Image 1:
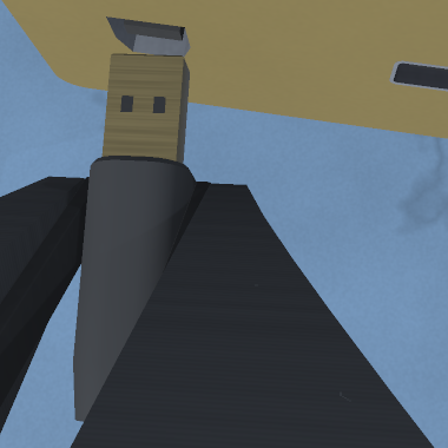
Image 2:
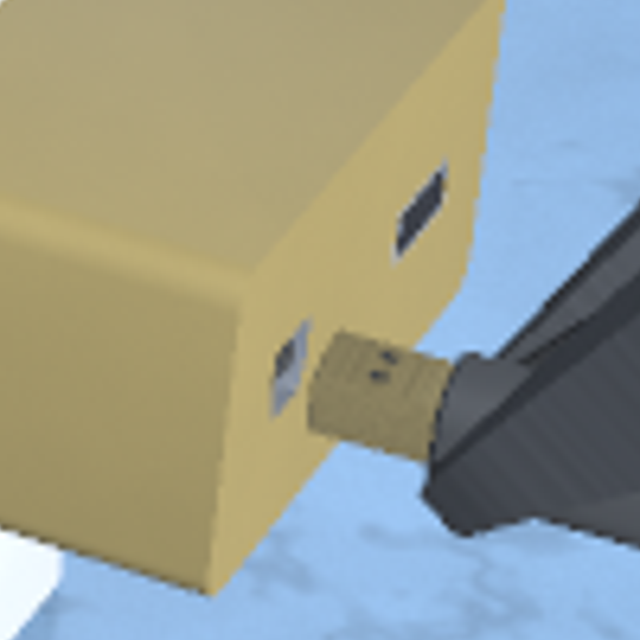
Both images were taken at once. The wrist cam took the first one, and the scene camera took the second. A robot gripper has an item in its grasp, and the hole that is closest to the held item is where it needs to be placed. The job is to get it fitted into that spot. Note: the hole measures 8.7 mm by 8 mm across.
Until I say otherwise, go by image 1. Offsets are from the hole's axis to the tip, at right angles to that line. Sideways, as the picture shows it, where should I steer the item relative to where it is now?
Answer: Further left

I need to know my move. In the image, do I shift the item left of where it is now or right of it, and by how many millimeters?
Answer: Left of it, 1 mm

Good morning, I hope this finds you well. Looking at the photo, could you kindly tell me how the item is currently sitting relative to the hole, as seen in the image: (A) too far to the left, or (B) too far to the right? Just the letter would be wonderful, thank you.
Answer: B

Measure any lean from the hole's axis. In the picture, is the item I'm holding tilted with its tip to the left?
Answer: Yes

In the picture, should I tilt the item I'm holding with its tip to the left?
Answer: No
